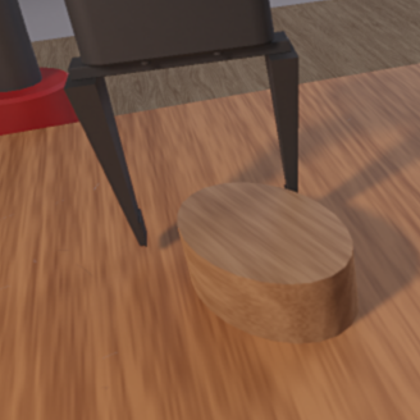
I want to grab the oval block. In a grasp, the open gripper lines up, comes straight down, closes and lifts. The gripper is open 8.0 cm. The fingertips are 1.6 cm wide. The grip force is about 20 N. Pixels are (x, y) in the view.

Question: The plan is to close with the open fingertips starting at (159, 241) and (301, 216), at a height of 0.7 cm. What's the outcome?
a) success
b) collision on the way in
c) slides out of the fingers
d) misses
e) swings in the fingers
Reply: c
